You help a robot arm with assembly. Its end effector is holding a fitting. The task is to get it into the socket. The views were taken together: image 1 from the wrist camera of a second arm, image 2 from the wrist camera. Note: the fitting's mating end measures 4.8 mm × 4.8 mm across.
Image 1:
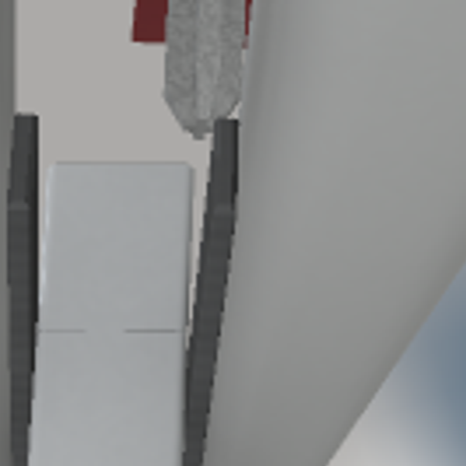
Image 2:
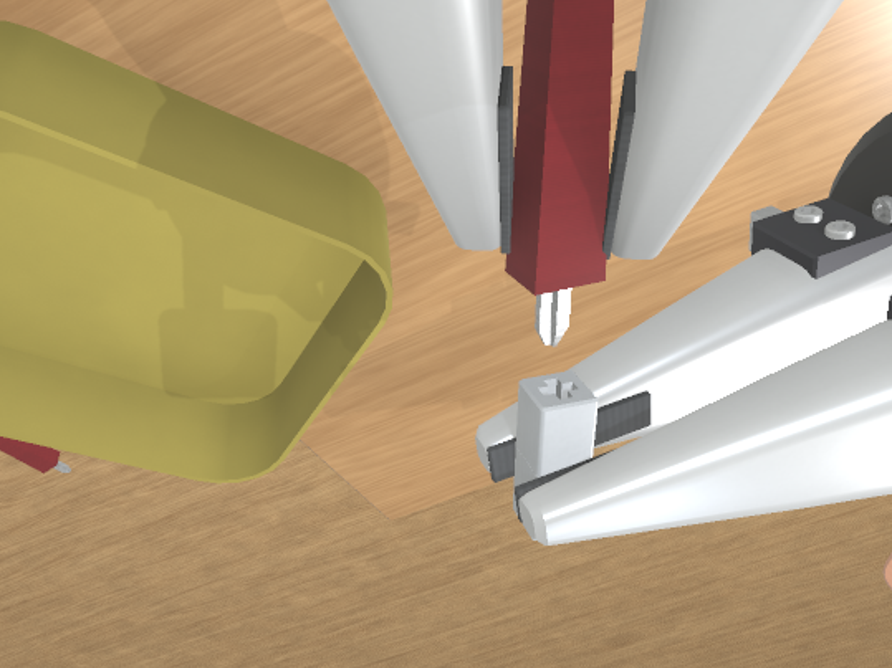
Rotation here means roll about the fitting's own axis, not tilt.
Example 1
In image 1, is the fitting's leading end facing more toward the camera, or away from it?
toward
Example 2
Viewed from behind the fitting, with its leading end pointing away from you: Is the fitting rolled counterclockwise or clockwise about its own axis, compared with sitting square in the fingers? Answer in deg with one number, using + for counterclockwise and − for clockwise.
31
